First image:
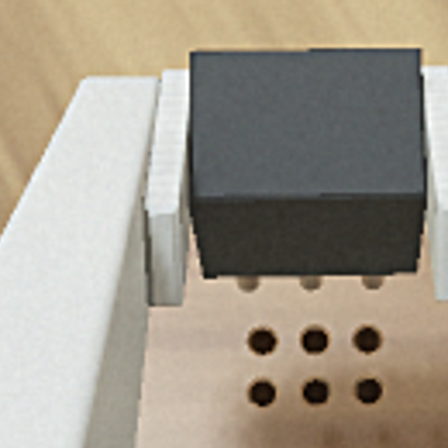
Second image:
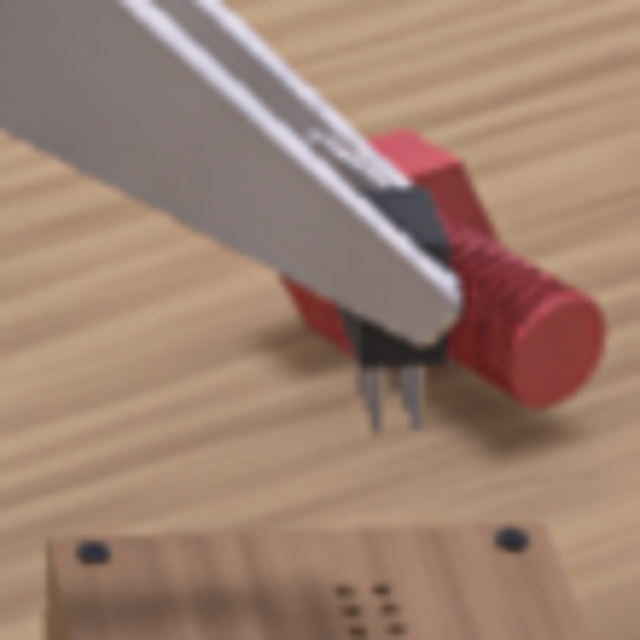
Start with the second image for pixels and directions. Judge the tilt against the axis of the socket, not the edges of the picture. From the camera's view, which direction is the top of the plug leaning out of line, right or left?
Left
